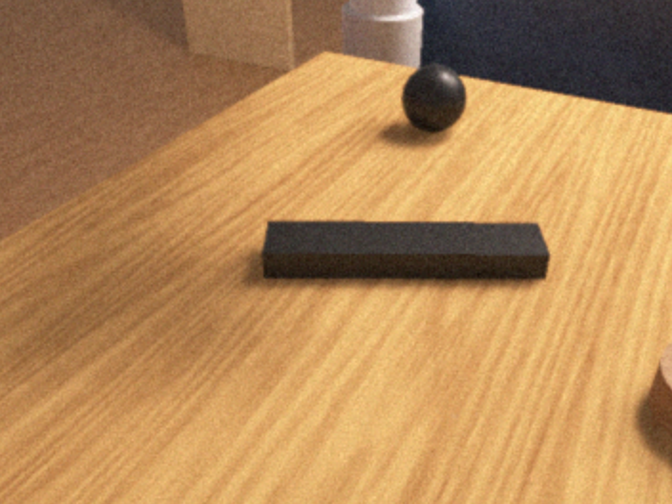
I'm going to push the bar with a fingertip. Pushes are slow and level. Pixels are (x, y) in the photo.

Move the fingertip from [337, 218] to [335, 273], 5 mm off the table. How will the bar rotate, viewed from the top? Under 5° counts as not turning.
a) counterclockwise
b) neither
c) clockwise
a
